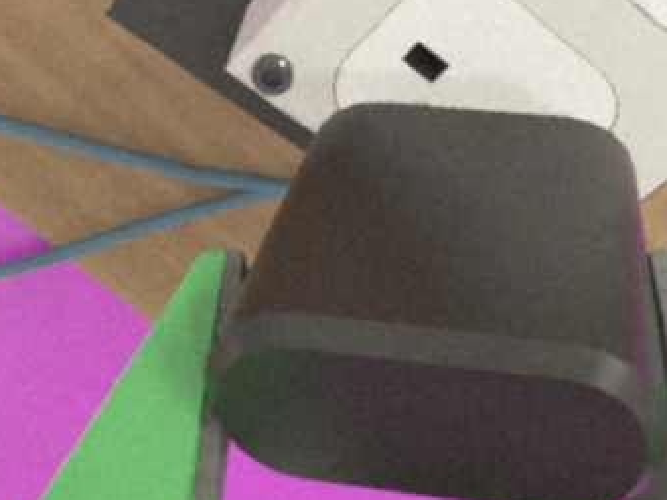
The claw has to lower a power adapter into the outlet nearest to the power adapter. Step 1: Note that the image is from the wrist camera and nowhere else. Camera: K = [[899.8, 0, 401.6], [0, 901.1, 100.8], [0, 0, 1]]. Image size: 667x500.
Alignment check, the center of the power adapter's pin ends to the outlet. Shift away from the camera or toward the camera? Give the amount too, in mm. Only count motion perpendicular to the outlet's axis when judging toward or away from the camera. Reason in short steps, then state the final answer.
Tip at (479, 115), outlet at (476, 102)
Gap along the axis ≈ 4.3 mm
Pushed straight in, it lands at (477, 101)
Its miss has a component of 0.8 px toward the camera
Scale that way ≈ 5.36 px/mm
Offset = 0.8 / 5.36 = 0.1 mm
=> Away, 0.1 mm
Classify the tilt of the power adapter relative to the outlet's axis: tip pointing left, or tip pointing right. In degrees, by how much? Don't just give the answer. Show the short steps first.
Tip at (479, 115)
50 mm back along its center line: (441, 336)
If it were straight, that would be at (513, 358)
The difference has a component of 67.8 px left
At about 9.28 px/mm, that's 67.8 / 9.28 = 7.3 mm
Its back end leans asin(7.3 / 50) = 8° that way, so its tip points right
=> Right, 8°
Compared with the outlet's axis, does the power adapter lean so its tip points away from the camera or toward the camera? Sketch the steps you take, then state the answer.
Tip at (479, 115)
50 mm back along its center line: (441, 336)
If it were straight, that would be at (513, 358)
The difference has a component of 25.1 px toward the camera
At about 6.69 px/mm, that's 25.1 / 6.69 = 3.8 mm
Its back end leans asin(3.8 / 50) = 4° that way, so its tip points away from the camera
=> Away
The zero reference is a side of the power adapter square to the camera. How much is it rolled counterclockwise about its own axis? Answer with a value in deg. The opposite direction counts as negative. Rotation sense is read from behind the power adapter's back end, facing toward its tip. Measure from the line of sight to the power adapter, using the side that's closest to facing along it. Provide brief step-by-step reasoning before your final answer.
Across its tip, its midline runs from (390, 108) to (571, 122)
Square to the camera, that would run from (390, 100) to (570, 131)
So it's rolled about 6° counterclockwise
=> 6
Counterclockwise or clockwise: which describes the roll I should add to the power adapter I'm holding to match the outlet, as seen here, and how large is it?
Clockwise, 41°.
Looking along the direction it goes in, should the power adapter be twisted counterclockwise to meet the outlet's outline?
No.
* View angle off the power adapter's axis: 29°
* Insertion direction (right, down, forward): [0.00, -0.51, 0.86]
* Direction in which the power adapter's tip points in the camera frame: [0.16, -0.46, 0.87]
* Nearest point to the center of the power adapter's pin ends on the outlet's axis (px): (478, 116)
